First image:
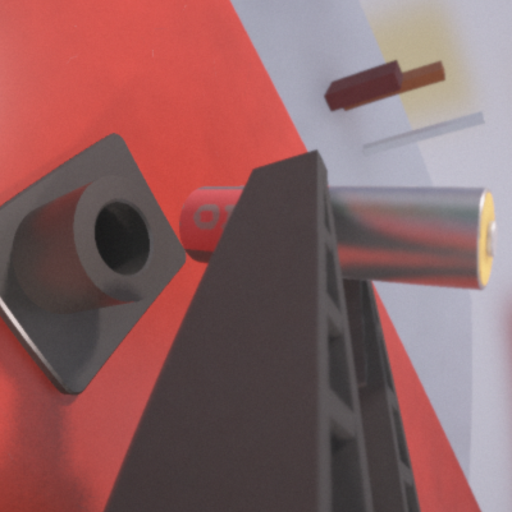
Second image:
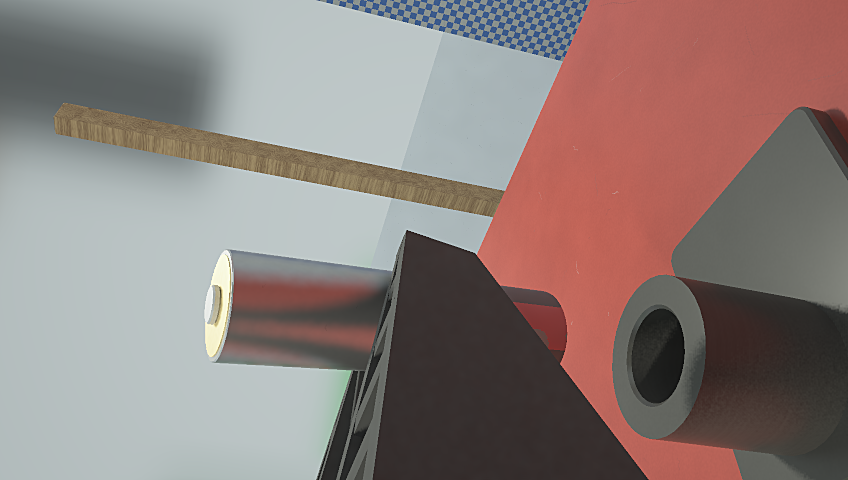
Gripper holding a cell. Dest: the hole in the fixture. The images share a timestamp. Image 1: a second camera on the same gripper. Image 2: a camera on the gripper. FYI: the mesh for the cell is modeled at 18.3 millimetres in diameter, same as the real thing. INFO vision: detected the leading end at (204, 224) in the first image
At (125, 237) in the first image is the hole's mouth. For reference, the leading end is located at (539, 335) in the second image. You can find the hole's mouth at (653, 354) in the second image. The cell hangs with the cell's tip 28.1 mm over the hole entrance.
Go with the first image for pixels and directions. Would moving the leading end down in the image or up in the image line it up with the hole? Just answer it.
Up

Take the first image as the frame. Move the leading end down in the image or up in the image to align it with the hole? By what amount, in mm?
3 mm up

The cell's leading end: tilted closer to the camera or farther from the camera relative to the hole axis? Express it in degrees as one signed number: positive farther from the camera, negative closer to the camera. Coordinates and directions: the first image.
+6.8

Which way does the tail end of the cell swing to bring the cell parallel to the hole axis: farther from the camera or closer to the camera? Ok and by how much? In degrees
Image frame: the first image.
6.8 degrees farther
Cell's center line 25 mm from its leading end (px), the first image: (294, 229)
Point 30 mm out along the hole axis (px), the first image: (208, 212)
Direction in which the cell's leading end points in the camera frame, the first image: [-0.87, -0.04, 0.49]
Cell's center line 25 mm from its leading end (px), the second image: (433, 325)
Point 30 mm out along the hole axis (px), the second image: (525, 335)
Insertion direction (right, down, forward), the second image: [0.96, 0.17, 0.21]
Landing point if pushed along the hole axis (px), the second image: (660, 354)
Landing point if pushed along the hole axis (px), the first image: (127, 247)
